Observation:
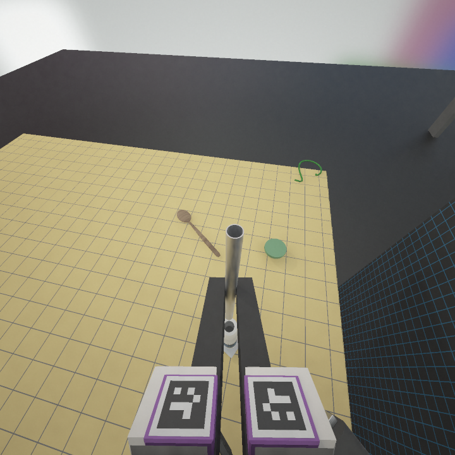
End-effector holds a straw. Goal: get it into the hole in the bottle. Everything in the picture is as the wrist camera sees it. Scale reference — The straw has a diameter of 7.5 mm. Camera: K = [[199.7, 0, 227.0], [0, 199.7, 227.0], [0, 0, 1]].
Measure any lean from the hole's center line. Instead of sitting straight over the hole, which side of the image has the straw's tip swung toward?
Left
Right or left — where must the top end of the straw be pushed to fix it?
It must be pushed to the left.
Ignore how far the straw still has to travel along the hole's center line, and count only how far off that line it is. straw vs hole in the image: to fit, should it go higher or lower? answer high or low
low
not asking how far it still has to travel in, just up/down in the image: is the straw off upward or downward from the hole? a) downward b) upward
b
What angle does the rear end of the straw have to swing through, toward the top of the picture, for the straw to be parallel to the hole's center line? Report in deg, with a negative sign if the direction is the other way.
-3
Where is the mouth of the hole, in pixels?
x=229, y=326
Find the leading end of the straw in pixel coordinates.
x=229, y=315
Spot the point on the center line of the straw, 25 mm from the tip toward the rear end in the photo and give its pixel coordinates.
x=229, y=307
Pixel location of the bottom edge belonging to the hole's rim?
x=229, y=332
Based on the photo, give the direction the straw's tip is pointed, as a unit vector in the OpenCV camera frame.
[-0.01, 0.62, 0.79]
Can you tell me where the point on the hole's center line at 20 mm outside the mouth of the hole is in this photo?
x=228, y=322
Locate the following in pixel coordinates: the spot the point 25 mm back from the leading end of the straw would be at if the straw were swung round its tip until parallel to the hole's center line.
x=228, y=308
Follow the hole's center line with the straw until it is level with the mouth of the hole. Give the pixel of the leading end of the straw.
x=229, y=321
